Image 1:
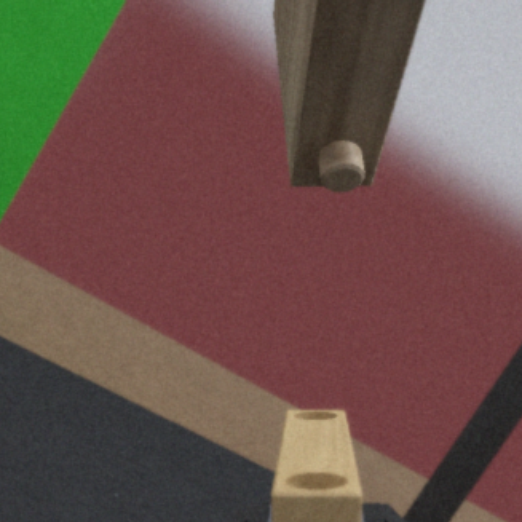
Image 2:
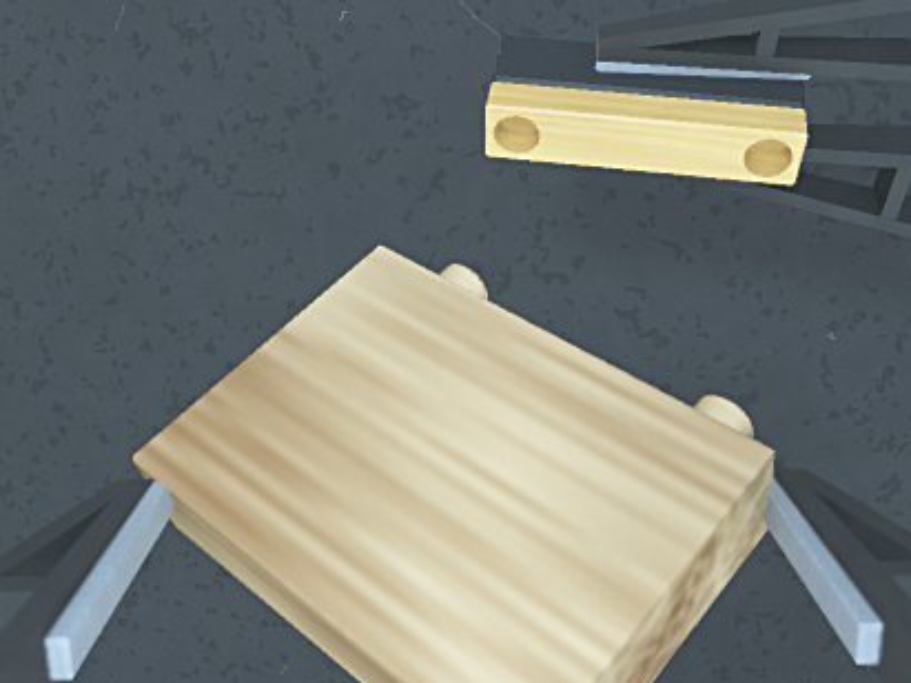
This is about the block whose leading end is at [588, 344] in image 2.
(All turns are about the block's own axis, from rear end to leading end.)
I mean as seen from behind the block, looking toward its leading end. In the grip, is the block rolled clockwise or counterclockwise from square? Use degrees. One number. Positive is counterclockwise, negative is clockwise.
12
